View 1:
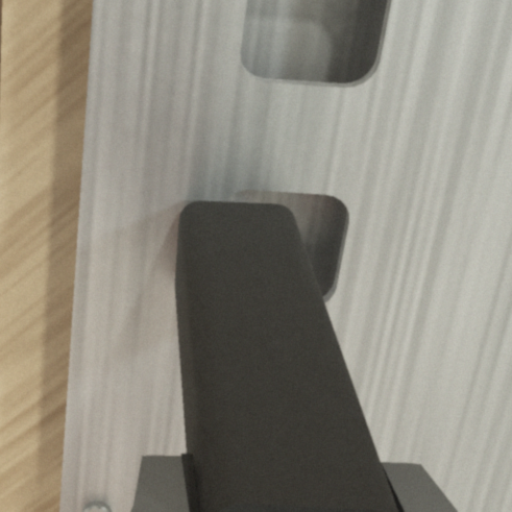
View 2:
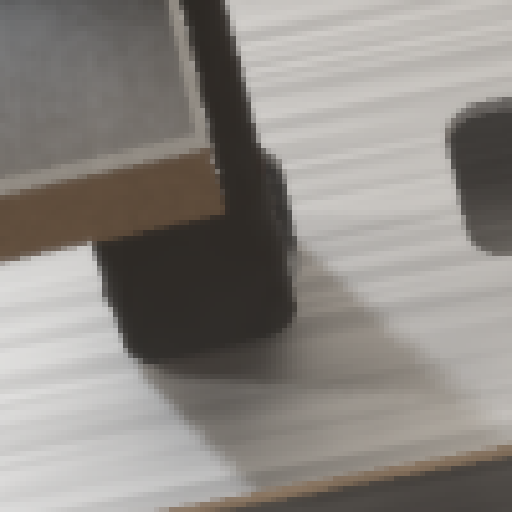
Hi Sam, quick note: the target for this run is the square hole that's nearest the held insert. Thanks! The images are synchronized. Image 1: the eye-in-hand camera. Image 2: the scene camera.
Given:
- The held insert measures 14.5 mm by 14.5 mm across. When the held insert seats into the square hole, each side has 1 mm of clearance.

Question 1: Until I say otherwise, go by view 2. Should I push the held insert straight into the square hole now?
No. Turn the held insert 2 degrees clockwise, as seen from its back end. Move the held insert 6.1 mm away from the camera. Then push it straight in.
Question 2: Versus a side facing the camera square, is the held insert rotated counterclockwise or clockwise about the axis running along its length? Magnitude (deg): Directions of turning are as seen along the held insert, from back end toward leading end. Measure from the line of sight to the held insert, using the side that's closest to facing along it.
Clockwise, 3 degrees
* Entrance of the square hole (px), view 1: [279, 250]
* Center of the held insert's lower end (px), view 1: [233, 255]
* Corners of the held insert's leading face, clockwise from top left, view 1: [180, 199], [297, 204], [285, 307], [173, 303]
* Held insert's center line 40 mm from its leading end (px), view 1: [270, 442]
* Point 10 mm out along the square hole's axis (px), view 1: [291, 288]
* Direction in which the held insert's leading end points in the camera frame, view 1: [0.05, -0.40, 0.91]
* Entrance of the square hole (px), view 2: [194, 232]
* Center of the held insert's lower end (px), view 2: [199, 276]
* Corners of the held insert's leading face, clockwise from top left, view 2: [100, 225], [270, 186], [302, 328], [127, 369]
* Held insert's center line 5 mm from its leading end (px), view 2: [190, 242]
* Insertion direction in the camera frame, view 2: [0.08, 0.65, 0.76]
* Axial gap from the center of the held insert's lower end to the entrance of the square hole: 2.2 mm
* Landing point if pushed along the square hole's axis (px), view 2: [203, 291]
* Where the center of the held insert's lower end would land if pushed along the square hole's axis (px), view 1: [232, 247]
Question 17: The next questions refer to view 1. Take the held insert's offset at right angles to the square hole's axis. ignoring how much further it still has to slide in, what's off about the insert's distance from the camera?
it's too close
